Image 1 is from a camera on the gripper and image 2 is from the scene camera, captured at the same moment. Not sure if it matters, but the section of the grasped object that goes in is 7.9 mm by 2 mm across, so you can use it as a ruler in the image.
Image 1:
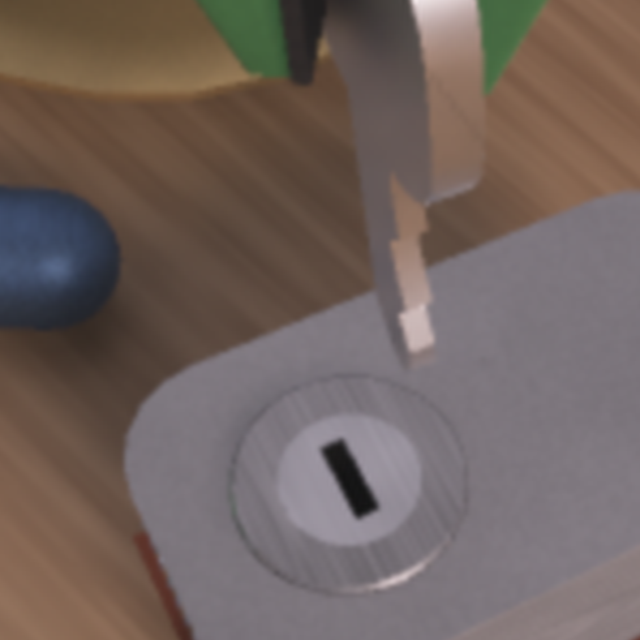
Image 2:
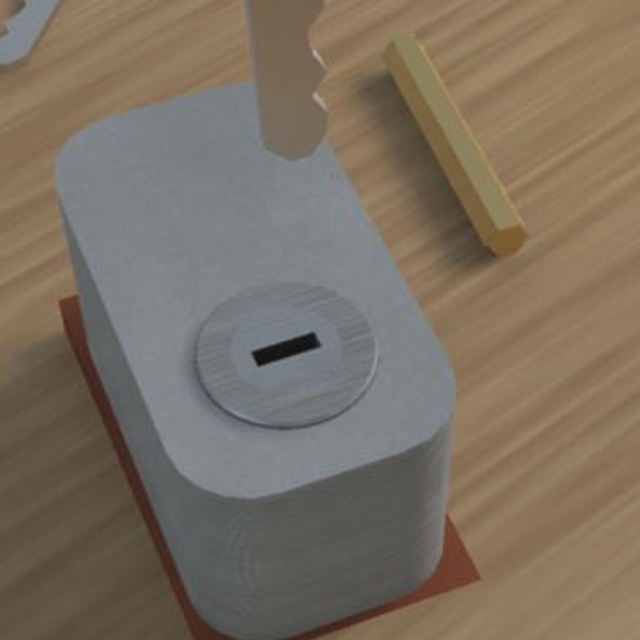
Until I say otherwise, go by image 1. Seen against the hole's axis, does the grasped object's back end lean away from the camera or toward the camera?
away
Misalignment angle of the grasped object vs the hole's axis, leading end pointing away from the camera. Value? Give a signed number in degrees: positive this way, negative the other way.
-2
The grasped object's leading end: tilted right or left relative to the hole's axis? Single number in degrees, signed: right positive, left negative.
3
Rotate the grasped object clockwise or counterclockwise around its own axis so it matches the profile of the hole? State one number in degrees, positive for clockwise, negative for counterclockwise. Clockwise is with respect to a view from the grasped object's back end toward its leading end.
-4
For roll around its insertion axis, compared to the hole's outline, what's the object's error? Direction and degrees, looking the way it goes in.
Clockwise 4°
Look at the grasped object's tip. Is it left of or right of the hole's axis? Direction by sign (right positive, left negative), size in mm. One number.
5.8
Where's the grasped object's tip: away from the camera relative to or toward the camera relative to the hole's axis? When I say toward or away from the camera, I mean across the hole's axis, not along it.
toward
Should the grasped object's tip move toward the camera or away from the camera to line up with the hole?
away
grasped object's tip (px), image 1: [409, 353]
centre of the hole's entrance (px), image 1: [349, 478]
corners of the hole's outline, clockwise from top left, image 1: [318, 448], [343, 437], [381, 508], [356, 520]
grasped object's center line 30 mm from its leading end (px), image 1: [382, 105]
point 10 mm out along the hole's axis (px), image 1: [345, 432]
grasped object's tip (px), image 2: [298, 152]
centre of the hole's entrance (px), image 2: [286, 349]
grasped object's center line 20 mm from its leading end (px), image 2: [286, 17]
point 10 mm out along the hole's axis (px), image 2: [283, 296]
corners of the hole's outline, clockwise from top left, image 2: [250, 351], [314, 331], [321, 347], [257, 367]
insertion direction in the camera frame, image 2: [0.02, 0.55, 0.84]
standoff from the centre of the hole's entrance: 28.0 mm
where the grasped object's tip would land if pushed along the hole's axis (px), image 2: [304, 313]
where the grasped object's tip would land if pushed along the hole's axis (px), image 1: [411, 494]
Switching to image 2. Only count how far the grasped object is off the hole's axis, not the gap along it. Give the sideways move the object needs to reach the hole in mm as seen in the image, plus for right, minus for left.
-2.5 mm
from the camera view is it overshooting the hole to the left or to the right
to the right
